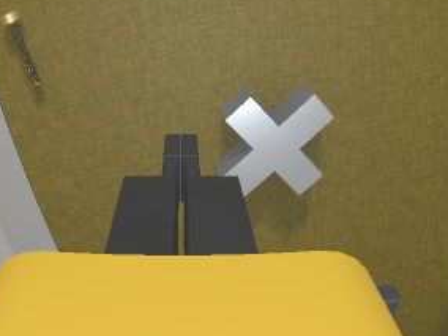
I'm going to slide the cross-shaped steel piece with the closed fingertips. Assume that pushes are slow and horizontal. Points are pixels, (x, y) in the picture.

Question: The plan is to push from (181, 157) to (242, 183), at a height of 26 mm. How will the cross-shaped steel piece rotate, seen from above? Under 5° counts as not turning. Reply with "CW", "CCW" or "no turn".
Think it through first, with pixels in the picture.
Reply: In the picture, it goes mostly right.
The center of mass is at (272, 141). Projected to the push's height, it's at (275, 146).
The push's line passes below the center of mass.
Pushing right, below the center of mass, turns it counterclockwise.
Answer: CCW
